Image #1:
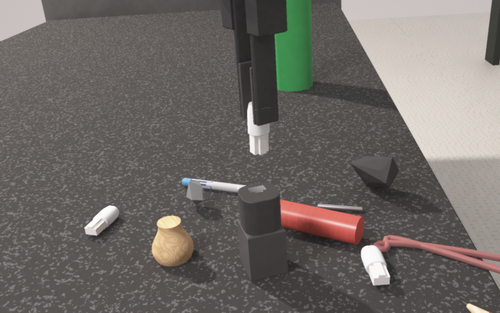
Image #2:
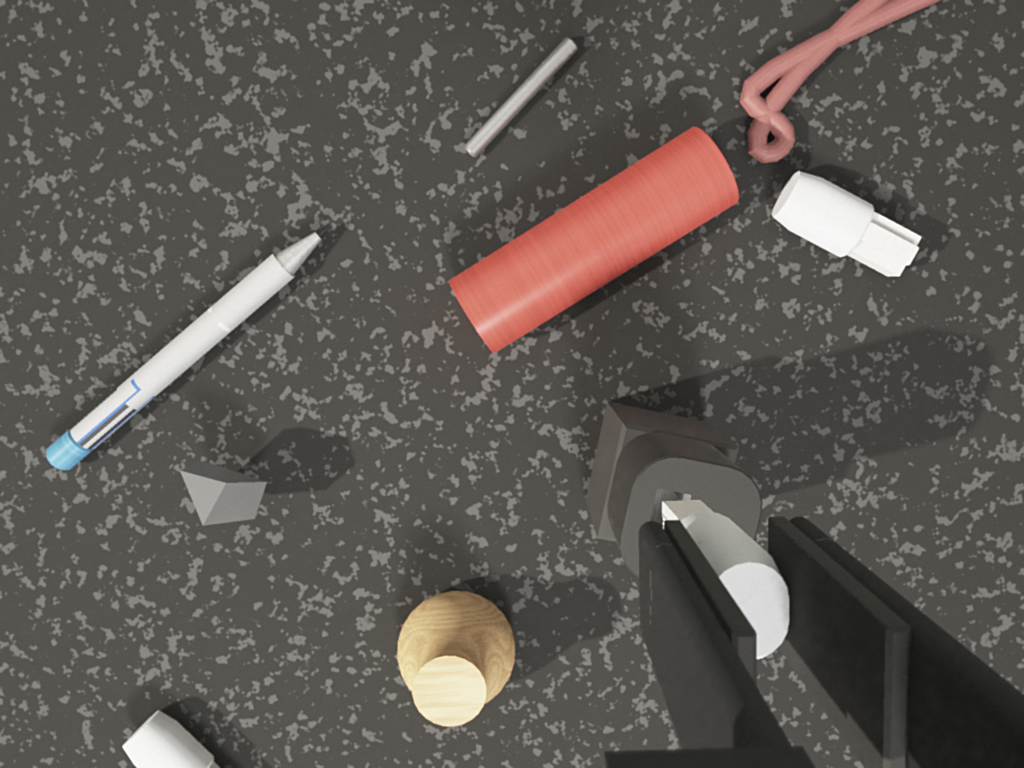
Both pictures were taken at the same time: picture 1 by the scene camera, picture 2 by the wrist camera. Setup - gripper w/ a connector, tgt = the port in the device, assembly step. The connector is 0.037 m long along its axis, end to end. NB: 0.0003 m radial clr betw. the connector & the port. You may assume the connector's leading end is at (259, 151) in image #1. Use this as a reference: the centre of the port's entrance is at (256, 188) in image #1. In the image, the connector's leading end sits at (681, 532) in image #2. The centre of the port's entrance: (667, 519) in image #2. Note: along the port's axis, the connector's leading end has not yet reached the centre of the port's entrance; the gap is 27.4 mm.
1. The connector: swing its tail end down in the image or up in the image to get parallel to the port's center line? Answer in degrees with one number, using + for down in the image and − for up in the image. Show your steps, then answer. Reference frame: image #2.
Tip at (681, 532)
30 mm back along its center line: (733, 592)
If it were straight, that would be at (722, 595)
The difference has a component of 2.9 px up in the image
At about 6.91 px/mm, that's 2.9 / 6.91 = 0.4 mm
Its tail end leans asin(0.4 / 30) = 1° that way, so its tip points down in the image
Answer: 1
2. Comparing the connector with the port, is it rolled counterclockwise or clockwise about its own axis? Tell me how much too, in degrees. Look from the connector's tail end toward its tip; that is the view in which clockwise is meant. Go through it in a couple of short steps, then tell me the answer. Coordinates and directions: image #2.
Across its tip, its midline runs from (656, 533) to (706, 531)
Matched to the port, that would run from (657, 528) to (705, 537)
So it's rolled about 13° counterclockwise
Answer: Counterclockwise, 13 degrees
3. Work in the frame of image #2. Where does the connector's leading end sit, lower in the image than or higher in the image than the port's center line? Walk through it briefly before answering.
Tip at (681, 532), port at (667, 519)
Gap along the axis ≈ 27.4 mm
Pushed straight in, it lands at (656, 493)
Its miss has a component of 25.6 px up in the image
Scale that way ≈ 4.68 px/mm
Offset = 25.6 / 4.68 = 5.5 mm
Answer: Higher
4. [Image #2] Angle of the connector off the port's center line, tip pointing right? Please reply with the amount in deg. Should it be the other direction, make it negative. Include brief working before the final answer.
Tip at (681, 532)
30 mm back along its center line: (733, 592)
If it were straight, that would be at (722, 595)
The difference has a component of 10.3 px right
At about 7.19 px/mm, that's 10.3 / 7.19 = 1.4 mm
Its tail end leans asin(1.4 / 30) = 3° that way, so its tip points left
Answer: -3
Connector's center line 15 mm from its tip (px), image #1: (258, 132)
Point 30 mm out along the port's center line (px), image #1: (254, 151)
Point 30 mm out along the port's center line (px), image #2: (698, 567)
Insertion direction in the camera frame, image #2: [0.01, -0.12, 0.99]
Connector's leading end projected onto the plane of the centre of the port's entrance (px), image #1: (261, 185)
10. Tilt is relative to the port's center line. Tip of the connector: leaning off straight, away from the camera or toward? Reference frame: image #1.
Away
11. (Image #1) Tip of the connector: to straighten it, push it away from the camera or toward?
Toward
